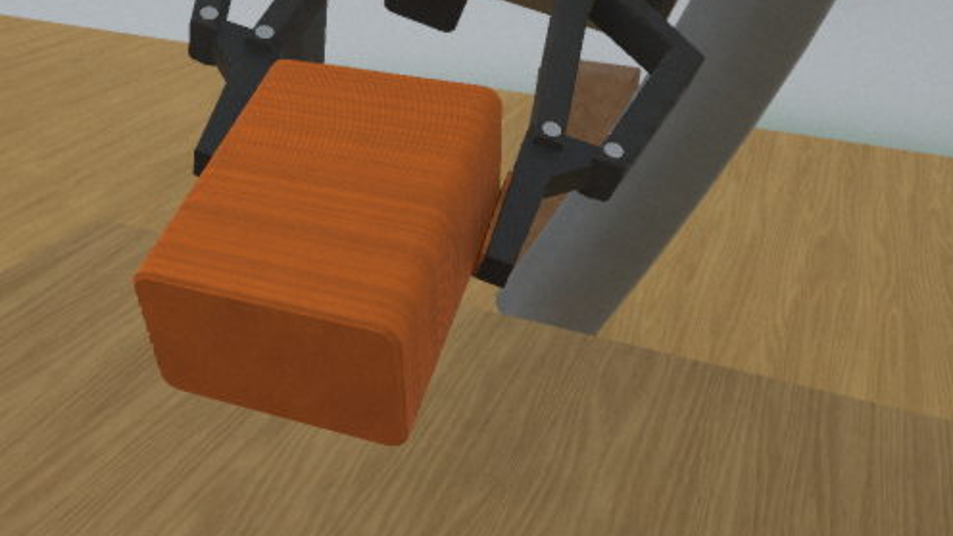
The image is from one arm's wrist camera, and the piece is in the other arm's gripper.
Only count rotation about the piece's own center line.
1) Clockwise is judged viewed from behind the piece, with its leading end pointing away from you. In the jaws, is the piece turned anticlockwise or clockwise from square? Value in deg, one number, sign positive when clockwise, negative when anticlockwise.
15
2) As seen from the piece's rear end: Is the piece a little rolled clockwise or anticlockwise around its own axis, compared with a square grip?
Clockwise
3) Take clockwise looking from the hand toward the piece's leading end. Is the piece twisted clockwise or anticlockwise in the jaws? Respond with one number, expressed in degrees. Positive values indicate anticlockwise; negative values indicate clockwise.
-15
